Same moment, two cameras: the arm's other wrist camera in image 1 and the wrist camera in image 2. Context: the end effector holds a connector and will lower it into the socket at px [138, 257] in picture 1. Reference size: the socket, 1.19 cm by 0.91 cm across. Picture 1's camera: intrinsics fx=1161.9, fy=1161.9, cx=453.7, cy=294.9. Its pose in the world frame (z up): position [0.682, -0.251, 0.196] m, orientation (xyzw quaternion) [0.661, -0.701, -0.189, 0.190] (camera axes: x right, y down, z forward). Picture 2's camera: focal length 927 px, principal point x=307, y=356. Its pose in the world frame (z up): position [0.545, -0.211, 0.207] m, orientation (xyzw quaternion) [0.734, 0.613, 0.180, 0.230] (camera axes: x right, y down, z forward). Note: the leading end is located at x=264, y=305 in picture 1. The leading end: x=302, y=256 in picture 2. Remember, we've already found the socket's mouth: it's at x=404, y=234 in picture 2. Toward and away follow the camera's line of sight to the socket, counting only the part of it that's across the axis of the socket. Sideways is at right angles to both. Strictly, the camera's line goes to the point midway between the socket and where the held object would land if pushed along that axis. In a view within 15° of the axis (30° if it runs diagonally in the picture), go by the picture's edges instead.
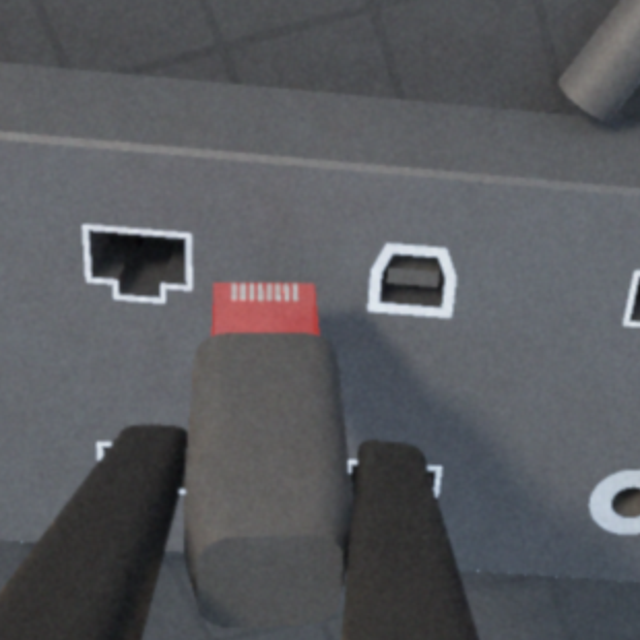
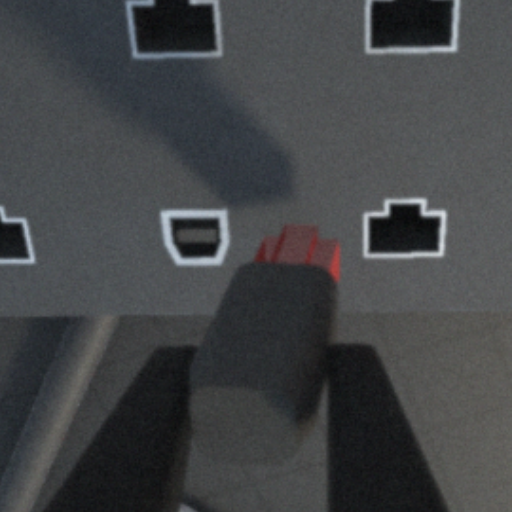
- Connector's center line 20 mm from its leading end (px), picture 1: x=266, y=409
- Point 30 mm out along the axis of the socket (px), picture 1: x=74, y=402
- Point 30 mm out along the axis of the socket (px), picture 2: x=419, y=333
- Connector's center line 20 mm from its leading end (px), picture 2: x=279, y=321
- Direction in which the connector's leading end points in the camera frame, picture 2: [0.15, -0.54, 0.83]
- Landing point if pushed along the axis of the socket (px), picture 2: x=303, y=233
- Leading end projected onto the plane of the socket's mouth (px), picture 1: x=271, y=272

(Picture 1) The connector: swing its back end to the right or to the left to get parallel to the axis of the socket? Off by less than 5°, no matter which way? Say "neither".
Left
